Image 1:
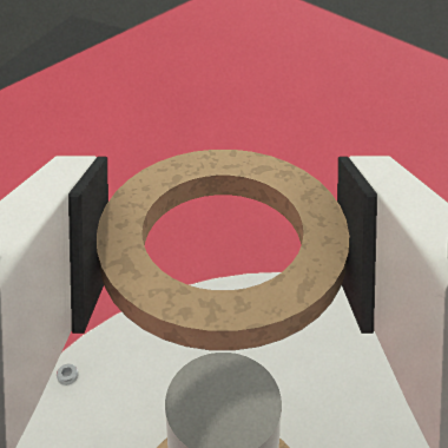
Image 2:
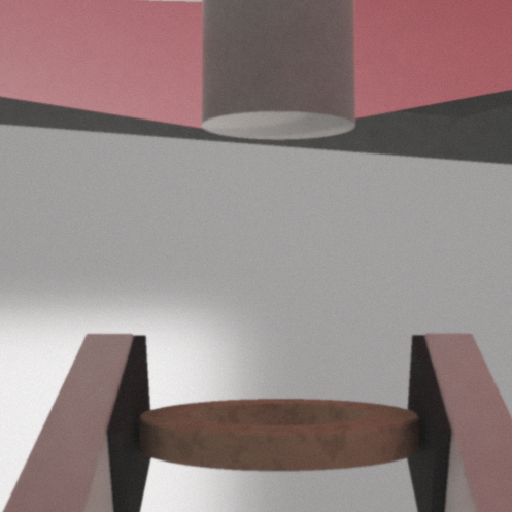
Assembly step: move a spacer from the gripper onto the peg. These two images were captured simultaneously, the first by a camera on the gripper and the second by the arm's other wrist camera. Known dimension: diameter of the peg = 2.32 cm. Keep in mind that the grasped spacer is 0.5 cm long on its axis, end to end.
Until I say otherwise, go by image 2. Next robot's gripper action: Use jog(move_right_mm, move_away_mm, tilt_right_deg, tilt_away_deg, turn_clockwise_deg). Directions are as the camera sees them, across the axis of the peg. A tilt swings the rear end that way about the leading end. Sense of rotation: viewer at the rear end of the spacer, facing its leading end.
jog(-0.1, -0.1, 0, 0, 0)
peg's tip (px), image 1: (223, 401)
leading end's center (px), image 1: (222, 248)
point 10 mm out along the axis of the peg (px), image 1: (223, 370)
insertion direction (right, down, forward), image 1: [0.00, 0.83, 0.56]
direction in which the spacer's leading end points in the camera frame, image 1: [0.00, 0.83, 0.56]
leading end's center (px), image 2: (279, 413)
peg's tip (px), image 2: (278, 126)
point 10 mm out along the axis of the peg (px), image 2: (278, 192)
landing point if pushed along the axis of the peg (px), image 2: (279, 126)
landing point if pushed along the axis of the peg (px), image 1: (222, 401)

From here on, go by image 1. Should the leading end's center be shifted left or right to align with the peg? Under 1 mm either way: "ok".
ok
